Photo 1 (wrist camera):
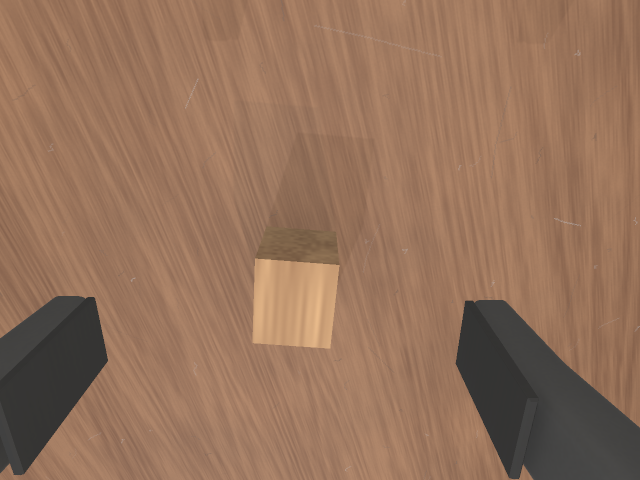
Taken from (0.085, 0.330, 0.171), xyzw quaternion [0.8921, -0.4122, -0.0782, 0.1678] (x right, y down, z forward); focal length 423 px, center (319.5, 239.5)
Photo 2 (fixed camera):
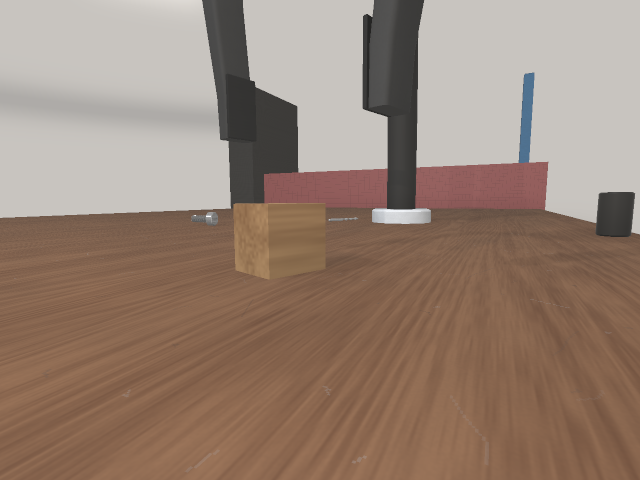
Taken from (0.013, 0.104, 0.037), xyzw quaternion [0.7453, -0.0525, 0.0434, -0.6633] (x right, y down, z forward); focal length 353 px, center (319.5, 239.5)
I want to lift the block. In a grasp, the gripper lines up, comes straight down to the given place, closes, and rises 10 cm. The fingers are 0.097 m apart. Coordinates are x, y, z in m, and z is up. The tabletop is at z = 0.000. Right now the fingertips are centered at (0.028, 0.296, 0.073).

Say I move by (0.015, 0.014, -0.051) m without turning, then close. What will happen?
The fingers miss it, and close on air.

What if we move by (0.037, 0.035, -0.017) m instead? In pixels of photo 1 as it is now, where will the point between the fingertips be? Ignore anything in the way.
(271, 132)
